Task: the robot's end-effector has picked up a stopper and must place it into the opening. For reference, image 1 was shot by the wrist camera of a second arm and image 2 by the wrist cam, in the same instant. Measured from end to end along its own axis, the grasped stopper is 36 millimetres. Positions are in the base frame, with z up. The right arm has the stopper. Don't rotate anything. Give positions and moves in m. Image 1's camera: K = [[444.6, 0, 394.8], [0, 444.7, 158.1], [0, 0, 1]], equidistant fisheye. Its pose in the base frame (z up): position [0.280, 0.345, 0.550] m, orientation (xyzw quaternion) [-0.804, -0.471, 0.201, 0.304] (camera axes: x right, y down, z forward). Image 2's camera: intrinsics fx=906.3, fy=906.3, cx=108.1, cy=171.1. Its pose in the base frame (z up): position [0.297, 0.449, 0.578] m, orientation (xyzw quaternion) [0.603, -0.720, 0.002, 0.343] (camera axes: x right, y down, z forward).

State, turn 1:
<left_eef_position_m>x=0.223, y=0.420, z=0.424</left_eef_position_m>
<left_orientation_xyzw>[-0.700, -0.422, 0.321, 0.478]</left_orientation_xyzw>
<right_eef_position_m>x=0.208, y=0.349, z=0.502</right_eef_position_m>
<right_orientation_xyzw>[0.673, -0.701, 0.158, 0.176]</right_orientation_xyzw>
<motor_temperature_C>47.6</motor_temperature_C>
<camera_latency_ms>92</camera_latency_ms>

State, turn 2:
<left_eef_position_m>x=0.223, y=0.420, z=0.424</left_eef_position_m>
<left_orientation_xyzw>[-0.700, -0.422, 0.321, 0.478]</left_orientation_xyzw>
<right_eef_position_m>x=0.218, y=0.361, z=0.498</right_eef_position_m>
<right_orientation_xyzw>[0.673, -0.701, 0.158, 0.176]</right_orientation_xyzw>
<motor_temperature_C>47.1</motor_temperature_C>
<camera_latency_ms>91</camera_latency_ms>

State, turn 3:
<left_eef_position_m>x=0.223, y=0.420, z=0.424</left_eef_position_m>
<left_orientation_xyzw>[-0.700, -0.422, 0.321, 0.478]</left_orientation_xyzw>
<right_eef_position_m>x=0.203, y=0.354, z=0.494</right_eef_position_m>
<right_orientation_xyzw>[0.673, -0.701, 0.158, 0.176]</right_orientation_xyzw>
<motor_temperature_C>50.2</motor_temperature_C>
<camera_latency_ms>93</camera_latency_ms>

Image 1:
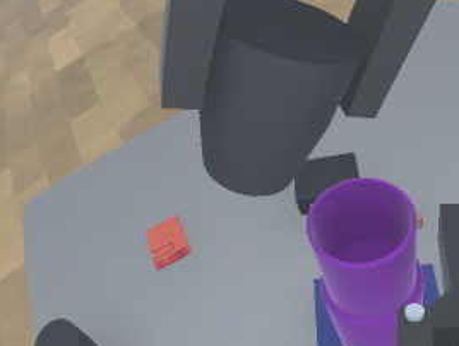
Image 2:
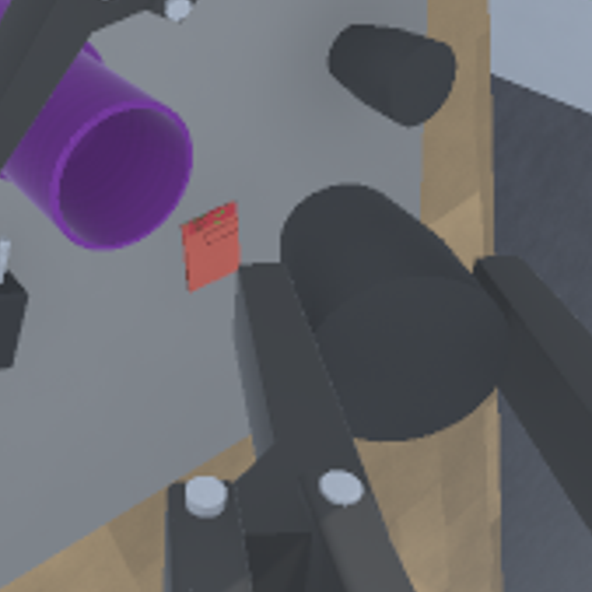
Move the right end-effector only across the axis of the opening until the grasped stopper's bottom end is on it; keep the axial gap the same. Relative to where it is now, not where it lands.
x=0.003, y=0.024, z=0.000
